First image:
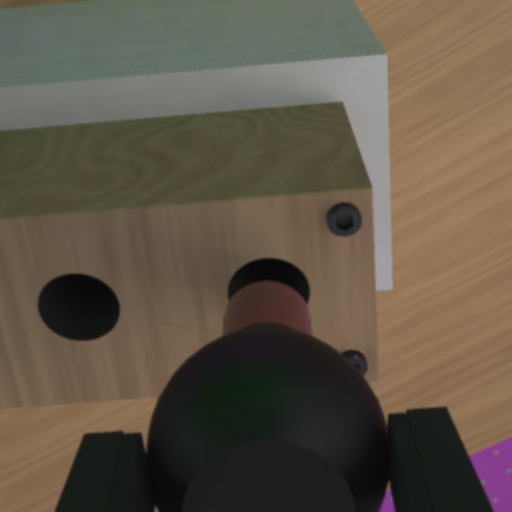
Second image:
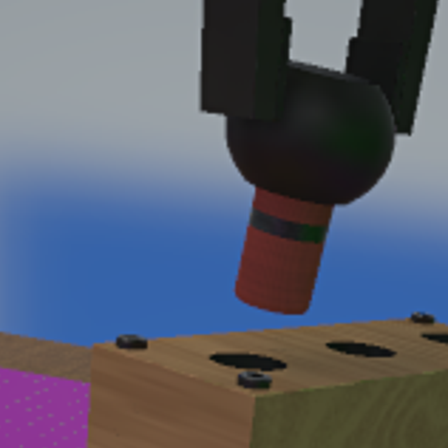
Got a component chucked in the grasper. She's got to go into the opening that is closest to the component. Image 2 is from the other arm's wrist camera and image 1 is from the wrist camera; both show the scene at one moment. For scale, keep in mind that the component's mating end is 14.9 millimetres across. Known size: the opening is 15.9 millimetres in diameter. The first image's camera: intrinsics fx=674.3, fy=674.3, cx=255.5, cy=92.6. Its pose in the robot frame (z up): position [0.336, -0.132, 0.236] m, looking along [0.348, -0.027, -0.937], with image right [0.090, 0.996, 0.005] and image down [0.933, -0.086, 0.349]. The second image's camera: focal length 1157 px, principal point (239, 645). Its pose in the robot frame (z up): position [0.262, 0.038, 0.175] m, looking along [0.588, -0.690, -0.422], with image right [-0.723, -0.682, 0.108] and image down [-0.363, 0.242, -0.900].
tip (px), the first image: (267, 318)
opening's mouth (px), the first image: (268, 293)
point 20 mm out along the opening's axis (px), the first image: (271, 369)
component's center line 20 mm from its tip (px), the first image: (267, 393)
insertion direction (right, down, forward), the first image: [0.00, -0.35, 0.94]
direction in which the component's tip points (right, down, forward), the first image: [0.01, -0.21, 0.98]
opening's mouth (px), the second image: (248, 361)
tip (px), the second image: (271, 302)
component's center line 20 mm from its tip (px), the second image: (295, 195)
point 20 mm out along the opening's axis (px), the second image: (260, 256)
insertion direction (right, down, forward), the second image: [-0.11, 0.90, 0.42]
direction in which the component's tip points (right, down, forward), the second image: [-0.21, 0.84, 0.50]
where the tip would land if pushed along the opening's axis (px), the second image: (263, 365)
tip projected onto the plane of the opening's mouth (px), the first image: (265, 276)
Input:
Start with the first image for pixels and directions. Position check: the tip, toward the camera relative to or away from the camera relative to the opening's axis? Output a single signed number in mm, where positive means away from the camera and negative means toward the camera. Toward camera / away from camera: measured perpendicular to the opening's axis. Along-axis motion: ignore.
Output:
-3.9
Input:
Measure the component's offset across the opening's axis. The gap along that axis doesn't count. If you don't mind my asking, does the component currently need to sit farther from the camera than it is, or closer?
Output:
farther
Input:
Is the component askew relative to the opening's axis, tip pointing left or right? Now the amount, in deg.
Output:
right, 0.7°
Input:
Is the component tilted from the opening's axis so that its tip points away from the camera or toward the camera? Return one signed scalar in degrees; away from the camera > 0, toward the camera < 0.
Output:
8.1
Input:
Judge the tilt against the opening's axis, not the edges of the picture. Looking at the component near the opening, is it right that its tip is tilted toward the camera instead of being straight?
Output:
No
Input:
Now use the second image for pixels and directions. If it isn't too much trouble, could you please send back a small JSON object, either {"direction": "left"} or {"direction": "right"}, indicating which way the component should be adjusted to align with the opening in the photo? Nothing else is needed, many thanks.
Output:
{"direction": "left"}
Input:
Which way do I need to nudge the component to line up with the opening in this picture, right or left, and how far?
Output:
Left, 3.1 mm
